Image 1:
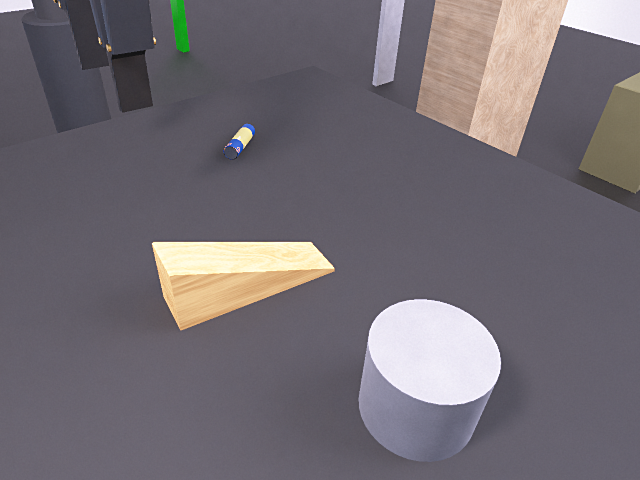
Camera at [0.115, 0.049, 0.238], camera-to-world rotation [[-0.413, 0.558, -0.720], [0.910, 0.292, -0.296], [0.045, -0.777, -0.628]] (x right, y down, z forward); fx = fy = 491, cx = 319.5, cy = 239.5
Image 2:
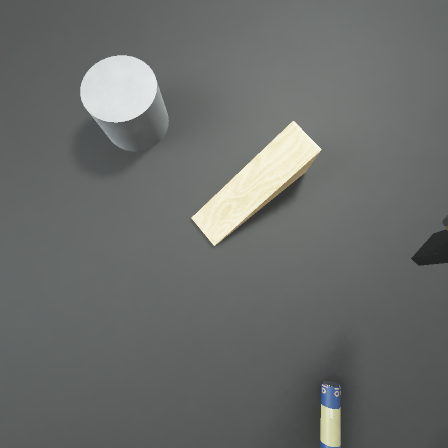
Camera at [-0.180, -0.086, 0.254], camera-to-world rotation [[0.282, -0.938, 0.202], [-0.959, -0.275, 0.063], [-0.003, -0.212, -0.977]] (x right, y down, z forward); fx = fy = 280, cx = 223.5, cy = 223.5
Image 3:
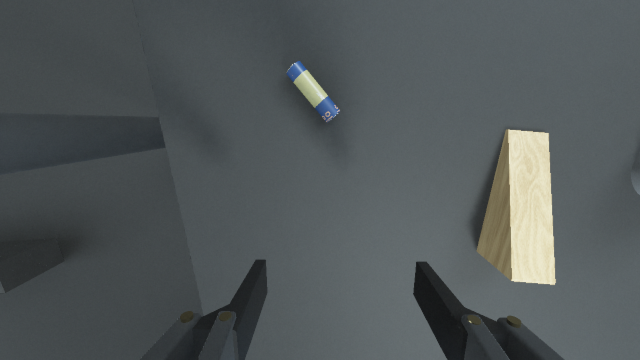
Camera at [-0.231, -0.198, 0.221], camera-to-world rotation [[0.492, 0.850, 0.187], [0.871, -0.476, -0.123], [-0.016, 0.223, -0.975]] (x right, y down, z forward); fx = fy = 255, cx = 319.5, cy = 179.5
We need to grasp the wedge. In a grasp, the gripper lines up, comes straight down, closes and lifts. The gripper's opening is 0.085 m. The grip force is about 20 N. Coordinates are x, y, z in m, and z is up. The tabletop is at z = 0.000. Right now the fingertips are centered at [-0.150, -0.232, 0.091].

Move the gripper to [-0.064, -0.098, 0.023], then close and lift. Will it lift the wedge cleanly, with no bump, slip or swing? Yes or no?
Yes

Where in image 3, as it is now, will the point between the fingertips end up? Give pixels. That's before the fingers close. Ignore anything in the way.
[526, 240]

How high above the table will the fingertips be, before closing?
0.023 m

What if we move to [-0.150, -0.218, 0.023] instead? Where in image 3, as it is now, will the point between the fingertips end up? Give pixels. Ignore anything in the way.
[350, 220]

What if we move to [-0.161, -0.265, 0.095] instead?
[280, 291]

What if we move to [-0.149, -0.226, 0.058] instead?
[345, 246]
